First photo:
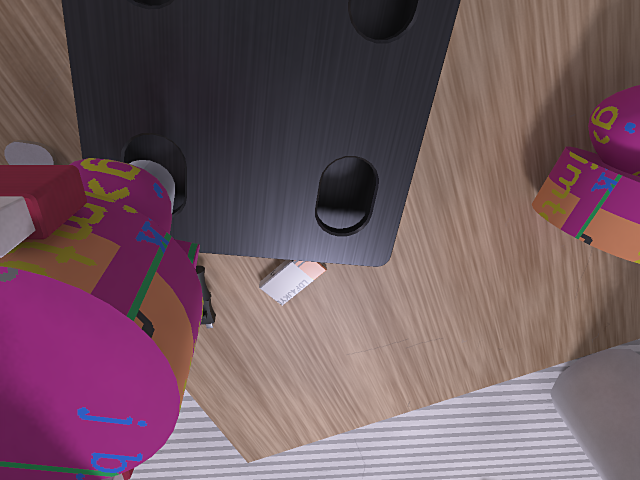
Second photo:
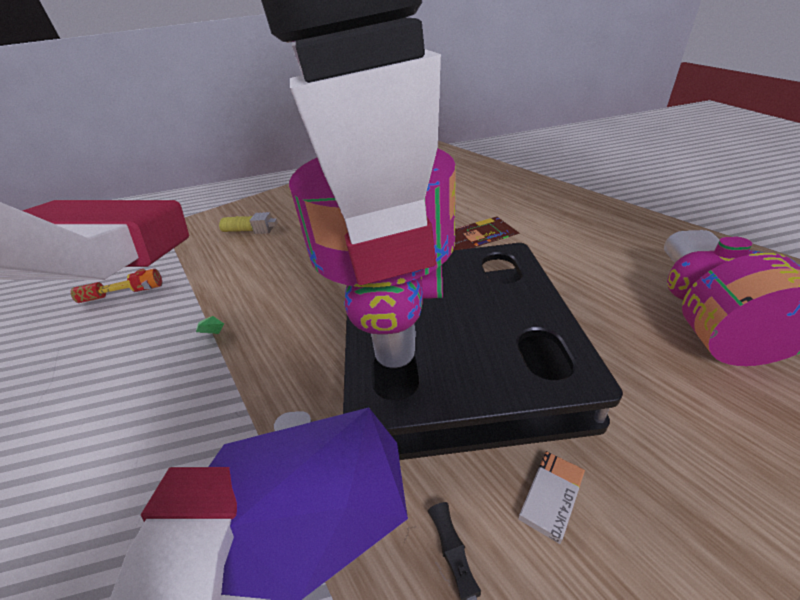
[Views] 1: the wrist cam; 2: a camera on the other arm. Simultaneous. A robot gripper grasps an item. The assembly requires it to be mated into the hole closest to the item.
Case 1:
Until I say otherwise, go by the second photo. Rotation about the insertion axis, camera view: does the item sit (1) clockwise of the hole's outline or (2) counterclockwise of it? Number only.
1
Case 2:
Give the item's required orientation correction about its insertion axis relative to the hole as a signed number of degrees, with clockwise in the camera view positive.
-8.0°
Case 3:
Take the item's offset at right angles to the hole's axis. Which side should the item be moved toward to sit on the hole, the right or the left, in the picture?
left
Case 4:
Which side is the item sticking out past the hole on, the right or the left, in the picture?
right
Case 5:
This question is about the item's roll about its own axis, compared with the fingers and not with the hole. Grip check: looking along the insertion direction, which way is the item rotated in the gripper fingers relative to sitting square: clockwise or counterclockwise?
Clockwise
